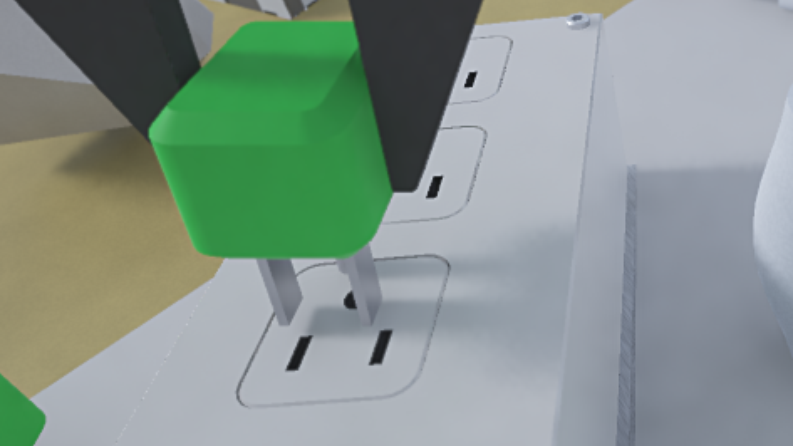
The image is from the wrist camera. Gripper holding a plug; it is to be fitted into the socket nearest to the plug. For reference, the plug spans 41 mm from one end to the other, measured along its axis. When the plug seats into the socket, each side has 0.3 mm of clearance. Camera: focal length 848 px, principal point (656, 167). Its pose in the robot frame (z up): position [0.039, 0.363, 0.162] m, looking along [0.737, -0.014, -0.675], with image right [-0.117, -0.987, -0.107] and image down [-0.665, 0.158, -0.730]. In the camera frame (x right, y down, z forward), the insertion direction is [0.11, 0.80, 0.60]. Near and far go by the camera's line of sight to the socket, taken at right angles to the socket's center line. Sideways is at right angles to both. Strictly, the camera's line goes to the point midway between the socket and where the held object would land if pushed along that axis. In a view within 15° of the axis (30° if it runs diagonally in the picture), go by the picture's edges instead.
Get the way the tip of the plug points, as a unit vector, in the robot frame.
[-0.13, 0.12, -0.98]

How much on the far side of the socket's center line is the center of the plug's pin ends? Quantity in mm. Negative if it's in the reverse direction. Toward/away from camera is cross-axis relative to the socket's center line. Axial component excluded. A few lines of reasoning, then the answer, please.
Tip at (342, 291), socket at (349, 324)
Gap along the axis ≈ 0.8 mm
Pushed straight in, it lands at (344, 294)
Its miss has a component of 29.7 px away from the camera
Scale that way ≈ 4.03 px/mm
Offset = 29.7 / 4.03 = 7.4 mm
Final answer: 7.4

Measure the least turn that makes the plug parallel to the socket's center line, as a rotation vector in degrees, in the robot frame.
[-6, -2, 1]

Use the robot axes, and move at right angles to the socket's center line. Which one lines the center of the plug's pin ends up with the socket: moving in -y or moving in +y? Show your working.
Move right ≈ -1.1 mm, along [0.44, -0.90, -0.06]
Move away from the camera ≈ -7.4 mm, along [0.89, 0.44, -0.09]
y: -1.1 × -0.9 + -7.4 × 0.44 = -2.3 mm
Final answer: -y

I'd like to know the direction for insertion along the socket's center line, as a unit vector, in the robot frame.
[-0.10, 0.01, -0.99]

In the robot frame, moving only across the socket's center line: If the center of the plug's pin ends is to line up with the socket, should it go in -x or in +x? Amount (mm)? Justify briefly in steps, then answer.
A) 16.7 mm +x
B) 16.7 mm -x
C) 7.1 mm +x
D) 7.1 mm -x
Move right ≈ -1.1 mm, along [0.44, -0.90, -0.06]
Move away from the camera ≈ -7.4 mm, along [0.89, 0.44, -0.09]
x: -1.1 × 0.44 + -7.4 × 0.89 = -7.1 mm
Final answer: D
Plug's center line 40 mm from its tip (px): (280, 71)
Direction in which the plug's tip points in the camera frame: [0.00, 0.82, 0.57]
